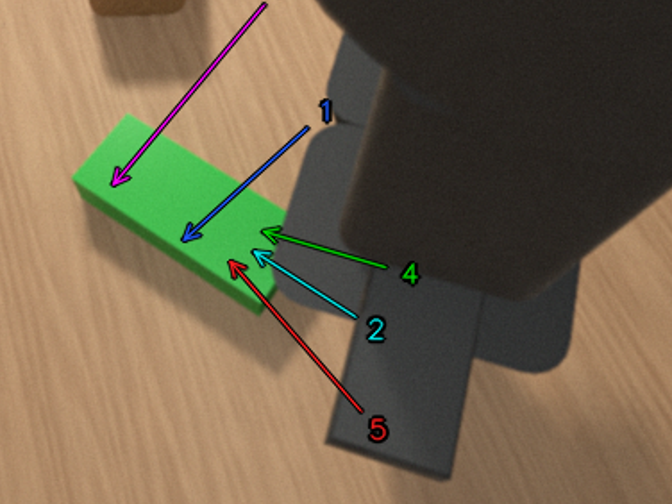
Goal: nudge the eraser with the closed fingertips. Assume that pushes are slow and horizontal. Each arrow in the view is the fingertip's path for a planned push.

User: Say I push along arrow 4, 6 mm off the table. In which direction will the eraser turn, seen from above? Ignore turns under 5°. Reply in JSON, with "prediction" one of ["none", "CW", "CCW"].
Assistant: {"prediction": "none"}
